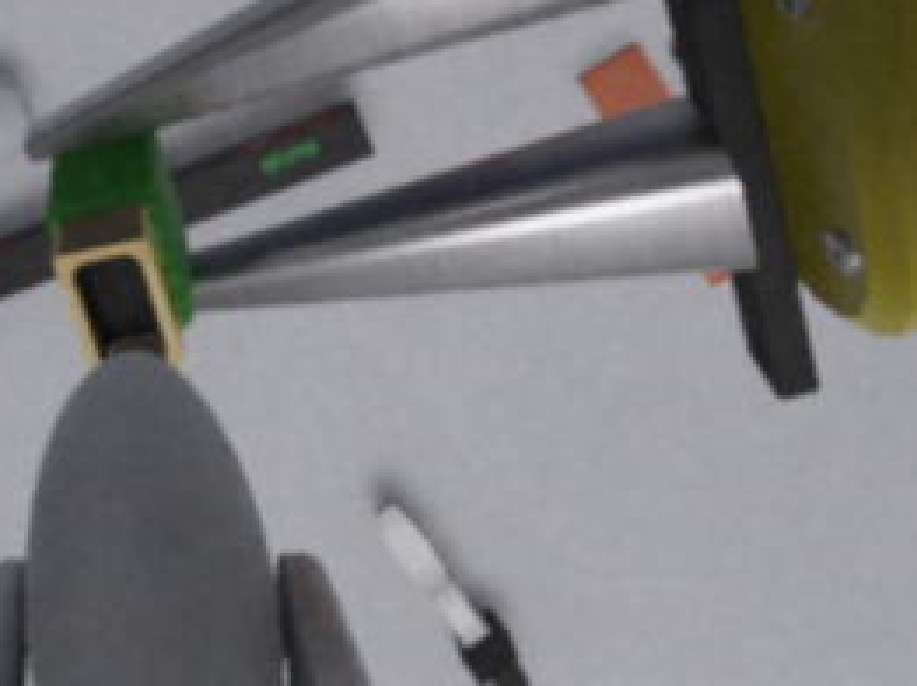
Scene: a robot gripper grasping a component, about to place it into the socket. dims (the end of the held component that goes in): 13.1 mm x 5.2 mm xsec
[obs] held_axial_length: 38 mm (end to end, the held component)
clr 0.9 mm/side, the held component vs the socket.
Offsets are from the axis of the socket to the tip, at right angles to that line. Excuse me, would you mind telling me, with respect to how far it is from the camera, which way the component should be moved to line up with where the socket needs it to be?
Farther from the camera
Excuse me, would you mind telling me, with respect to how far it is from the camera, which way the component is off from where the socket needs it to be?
Too near the camera
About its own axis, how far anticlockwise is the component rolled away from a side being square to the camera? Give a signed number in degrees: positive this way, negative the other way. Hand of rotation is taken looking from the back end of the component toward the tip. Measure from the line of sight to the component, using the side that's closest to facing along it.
+13
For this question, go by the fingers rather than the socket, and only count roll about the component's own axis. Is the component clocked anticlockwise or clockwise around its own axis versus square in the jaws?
anticlockwise
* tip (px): [151, 387]
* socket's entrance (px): [120, 314]
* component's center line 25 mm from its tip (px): [156, 641]
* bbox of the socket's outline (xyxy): [74, 256, 165, 369]
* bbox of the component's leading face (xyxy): [109, 331, 191, 440]
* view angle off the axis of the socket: 41 degrees
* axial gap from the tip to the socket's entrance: 22.7 mm
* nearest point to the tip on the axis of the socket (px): [119, 477]
